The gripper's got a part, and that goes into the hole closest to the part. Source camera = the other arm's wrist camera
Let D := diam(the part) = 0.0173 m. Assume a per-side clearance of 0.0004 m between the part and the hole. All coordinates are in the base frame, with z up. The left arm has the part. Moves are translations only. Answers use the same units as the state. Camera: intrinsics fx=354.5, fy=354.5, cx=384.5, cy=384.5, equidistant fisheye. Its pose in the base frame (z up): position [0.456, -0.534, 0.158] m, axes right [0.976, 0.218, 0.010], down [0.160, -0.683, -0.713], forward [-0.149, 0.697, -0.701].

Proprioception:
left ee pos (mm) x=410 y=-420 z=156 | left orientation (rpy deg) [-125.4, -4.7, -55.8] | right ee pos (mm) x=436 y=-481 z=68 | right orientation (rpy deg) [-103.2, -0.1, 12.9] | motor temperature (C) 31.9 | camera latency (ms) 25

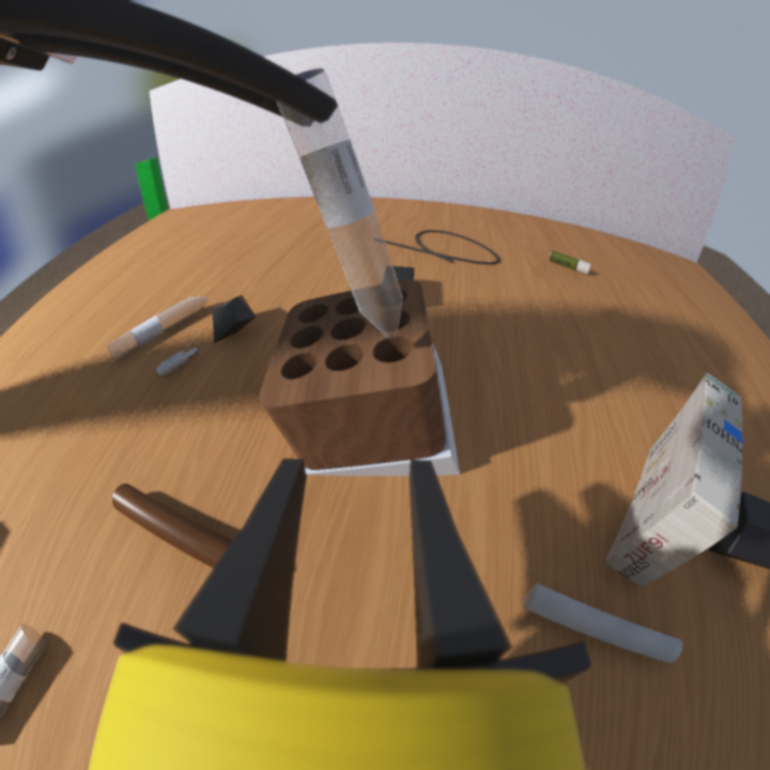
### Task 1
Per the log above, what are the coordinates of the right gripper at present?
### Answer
x=436 y=-481 z=68
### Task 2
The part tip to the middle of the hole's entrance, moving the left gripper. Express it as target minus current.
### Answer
x=0 y=3 z=-10
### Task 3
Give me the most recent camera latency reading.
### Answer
25 ms
